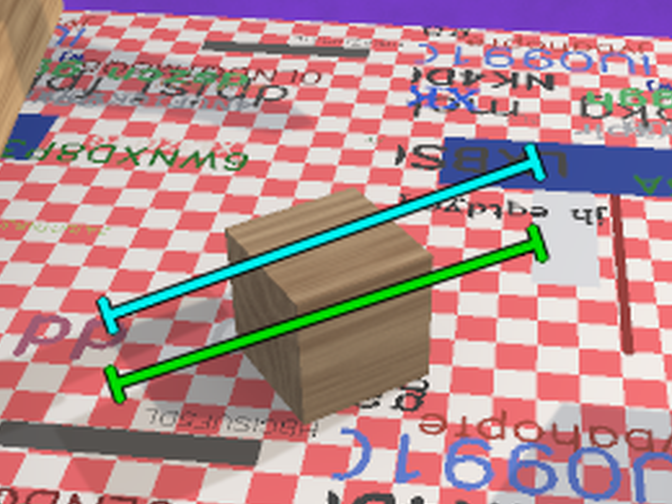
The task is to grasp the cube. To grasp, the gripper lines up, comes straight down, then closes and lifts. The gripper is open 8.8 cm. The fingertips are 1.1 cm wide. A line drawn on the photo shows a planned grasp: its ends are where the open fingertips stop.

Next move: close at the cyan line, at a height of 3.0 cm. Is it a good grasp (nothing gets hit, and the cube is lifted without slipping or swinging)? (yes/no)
no
